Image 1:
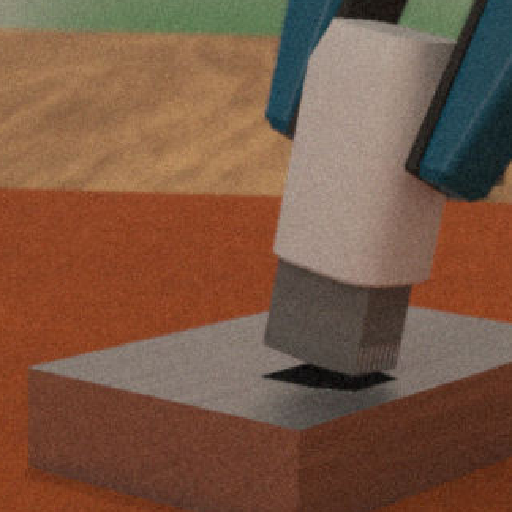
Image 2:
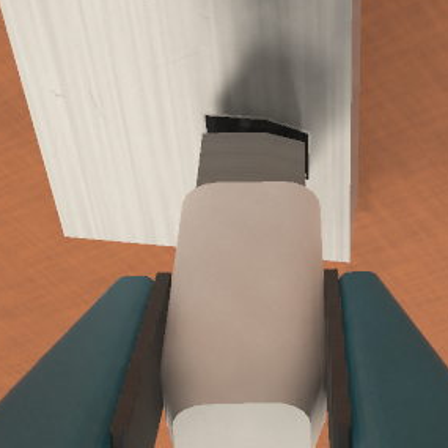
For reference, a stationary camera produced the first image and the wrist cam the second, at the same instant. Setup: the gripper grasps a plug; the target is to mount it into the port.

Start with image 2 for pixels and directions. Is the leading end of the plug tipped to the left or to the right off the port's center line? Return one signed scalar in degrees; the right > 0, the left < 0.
-8
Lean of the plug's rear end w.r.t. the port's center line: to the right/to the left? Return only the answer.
Right
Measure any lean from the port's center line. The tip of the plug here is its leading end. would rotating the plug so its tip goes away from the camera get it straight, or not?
no
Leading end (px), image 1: (333, 356)
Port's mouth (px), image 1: (333, 376)
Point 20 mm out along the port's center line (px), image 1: (335, 233)
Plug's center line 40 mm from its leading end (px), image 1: (388, 72)
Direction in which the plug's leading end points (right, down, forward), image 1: [-0.20, 0.97, 0.17]
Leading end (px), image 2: (255, 165)
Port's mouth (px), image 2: (258, 152)
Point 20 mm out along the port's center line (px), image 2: (231, 256)
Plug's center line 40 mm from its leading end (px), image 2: (244, 397)
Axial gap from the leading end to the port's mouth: 2.8 mm
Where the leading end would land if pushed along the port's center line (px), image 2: (258, 152)
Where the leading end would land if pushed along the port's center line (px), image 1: (333, 376)
